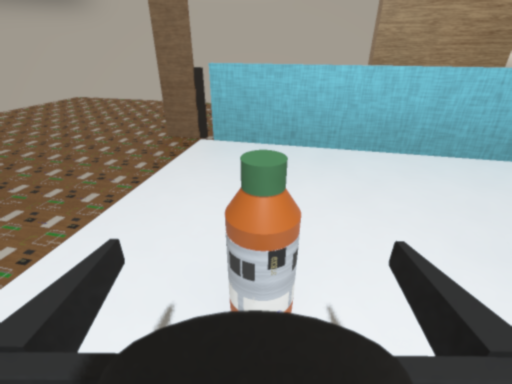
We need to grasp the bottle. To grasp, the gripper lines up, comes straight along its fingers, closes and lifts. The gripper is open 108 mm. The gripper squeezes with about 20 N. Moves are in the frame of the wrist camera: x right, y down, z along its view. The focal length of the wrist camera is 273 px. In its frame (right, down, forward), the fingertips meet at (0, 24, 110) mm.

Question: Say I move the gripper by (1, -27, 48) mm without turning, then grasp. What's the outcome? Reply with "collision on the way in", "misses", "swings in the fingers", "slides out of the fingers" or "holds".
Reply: slides out of the fingers

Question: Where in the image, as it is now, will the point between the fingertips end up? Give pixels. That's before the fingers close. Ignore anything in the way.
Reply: (258, 185)

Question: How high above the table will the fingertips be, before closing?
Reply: 111 mm
